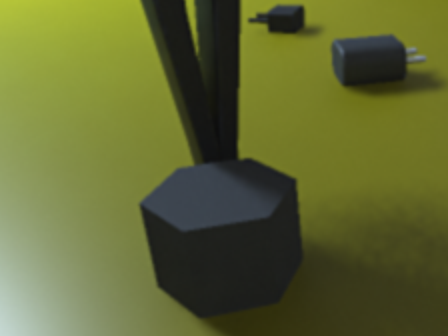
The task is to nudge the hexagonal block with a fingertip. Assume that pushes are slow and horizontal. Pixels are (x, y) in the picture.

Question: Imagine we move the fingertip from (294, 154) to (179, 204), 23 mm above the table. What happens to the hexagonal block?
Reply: It slides, and turns counterclockwise by about 45° (seen from above).
